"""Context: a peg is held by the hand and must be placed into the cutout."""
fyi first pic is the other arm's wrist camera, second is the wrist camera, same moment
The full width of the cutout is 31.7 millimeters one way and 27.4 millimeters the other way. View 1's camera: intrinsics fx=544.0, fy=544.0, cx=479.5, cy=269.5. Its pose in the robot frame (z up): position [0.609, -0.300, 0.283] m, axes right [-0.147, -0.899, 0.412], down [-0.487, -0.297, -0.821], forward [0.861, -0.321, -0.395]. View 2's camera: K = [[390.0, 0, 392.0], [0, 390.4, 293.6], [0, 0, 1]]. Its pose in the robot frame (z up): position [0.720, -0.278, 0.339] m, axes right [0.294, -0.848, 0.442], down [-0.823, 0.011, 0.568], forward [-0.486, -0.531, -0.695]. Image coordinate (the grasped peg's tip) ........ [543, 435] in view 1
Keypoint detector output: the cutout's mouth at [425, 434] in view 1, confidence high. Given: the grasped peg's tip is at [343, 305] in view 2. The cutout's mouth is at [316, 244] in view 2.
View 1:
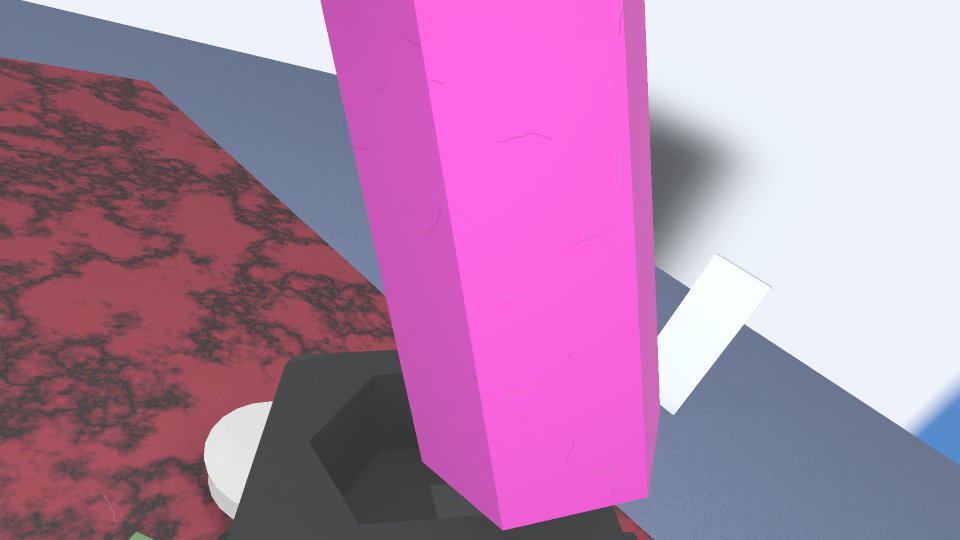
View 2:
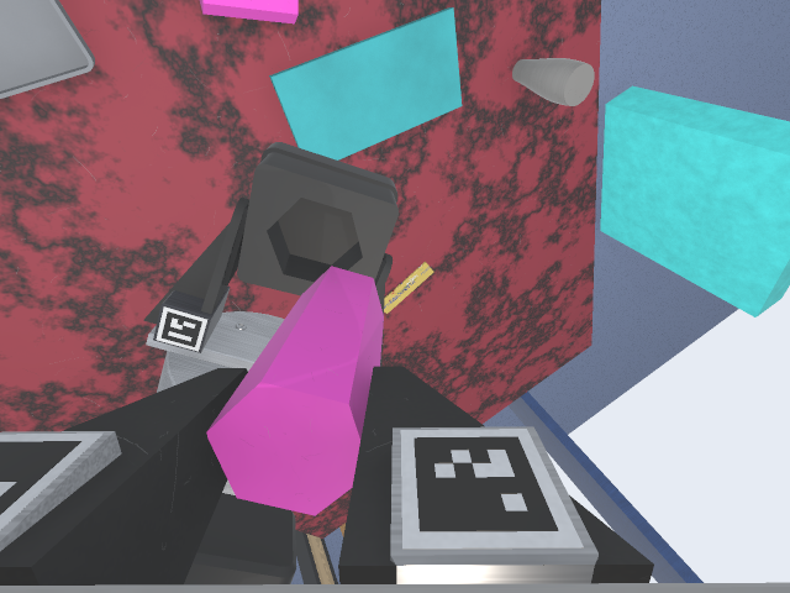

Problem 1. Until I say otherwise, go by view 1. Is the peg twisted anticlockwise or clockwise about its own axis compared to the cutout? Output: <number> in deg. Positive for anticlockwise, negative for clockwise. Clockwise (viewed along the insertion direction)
+2

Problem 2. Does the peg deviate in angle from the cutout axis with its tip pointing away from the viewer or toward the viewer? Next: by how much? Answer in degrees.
Toward, 7 degrees

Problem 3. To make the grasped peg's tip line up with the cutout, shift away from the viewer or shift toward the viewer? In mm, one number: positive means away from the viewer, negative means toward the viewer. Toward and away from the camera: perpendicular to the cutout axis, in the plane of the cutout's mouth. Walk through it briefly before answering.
View 1: tip at [543, 435], cutout at [425, 434]
View 2: tip at [343, 305], cutout at [316, 244]
Let g be the gap along the axis, d the offset away from view 1's camera, and s the offset to the right in view 1
s ≈ 14.6 mm
In view 1 it looks -0.8 mm out along the axis: 0.72 g + 0.69 d - 0.09 s = -0.8
In view 2 it looks 17.3 mm out along the axis: 0.4 g - 0.9 d + 0.17 s = 17.3
Solving: g = 11.6 mm, d = -11.3 mm
Answer: +11.3

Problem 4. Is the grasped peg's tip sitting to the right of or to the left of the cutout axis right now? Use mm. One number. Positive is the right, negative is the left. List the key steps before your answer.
Tip at [543, 435], cutout at [425, 434]
Gap along the axis ≈ 11.6 mm
Pushed straight in, it lands at [535, 506]
Its miss has a component of 112.1 px to the right
Scale that way ≈ 7.68 px/mm
Offset = 112.1 / 7.68 = 14.6 mm
Answer: +14.6
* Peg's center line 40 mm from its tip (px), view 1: [495, 51]
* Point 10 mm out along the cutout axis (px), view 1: [423, 377]
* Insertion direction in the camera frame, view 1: [-0.03, 0.89, 0.46]
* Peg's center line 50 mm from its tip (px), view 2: [311, 394]
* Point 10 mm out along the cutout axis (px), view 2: [313, 257]
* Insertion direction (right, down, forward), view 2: [-0.09, -0.50, 0.86]
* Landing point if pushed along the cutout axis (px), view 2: [343, 288]

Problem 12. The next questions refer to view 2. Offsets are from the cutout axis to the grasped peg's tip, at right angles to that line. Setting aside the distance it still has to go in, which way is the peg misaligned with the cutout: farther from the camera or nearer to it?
Farther
